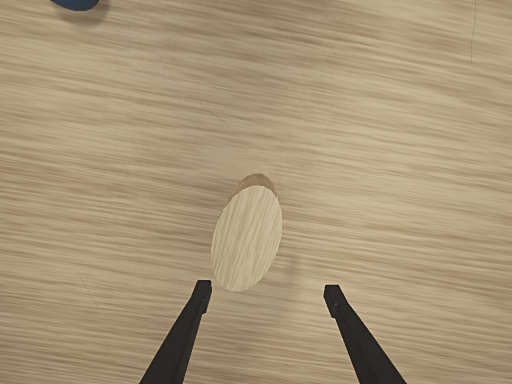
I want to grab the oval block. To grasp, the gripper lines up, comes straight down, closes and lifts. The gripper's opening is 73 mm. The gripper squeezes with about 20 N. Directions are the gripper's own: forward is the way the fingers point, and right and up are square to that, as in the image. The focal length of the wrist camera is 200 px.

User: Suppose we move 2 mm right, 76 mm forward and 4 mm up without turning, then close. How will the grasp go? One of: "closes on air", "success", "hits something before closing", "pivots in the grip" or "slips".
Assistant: hits something before closing

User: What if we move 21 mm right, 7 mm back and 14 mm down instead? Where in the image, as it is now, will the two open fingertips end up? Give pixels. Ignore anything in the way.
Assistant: (242, 313) and (356, 317)

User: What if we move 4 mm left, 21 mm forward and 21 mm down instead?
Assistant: (212, 288) and (306, 291)

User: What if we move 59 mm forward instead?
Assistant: (225, 239) and (304, 242)

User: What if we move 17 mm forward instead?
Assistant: (217, 268) and (316, 272)

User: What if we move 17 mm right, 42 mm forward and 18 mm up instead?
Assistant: (243, 231) and (331, 234)

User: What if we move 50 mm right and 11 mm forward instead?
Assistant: (285, 277) and (389, 280)

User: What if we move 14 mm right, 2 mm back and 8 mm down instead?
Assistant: (232, 299) and (343, 303)

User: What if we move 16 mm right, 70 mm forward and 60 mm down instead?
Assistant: (243, 284) and (311, 286)
